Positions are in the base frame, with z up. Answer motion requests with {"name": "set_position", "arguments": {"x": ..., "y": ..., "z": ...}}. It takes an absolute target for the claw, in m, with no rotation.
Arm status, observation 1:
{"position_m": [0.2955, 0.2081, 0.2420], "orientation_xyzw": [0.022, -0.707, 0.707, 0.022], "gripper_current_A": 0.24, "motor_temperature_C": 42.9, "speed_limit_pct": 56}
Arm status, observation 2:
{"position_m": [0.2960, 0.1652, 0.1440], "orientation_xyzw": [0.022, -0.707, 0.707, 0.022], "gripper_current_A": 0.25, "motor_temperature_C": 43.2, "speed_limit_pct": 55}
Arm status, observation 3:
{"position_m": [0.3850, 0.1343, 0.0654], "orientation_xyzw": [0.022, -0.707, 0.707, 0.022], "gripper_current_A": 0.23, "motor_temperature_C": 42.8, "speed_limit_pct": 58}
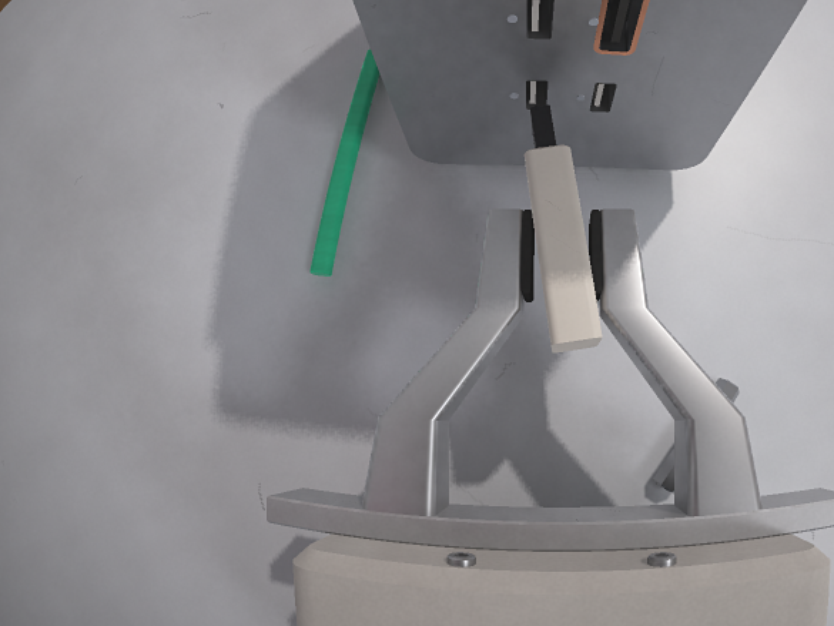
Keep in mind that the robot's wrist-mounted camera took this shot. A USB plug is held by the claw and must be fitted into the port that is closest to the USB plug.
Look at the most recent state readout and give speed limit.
58%

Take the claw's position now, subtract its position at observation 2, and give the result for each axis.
[0.0890, -0.0309, -0.0786]

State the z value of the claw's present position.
0.0654

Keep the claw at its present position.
{"name": "set_position", "arguments": {"x": 0.3850, "y": 0.1343, "z": 0.0654}}
